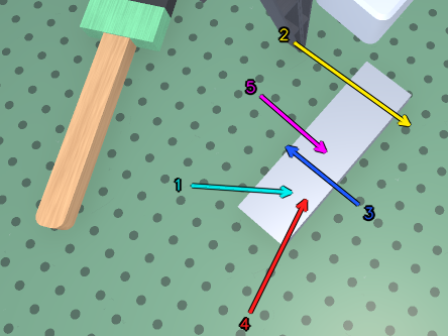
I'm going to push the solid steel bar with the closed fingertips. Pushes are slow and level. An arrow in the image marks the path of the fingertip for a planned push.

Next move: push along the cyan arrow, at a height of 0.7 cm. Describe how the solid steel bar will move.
It slides, and turns counterclockwise by about 20° (seen from above).
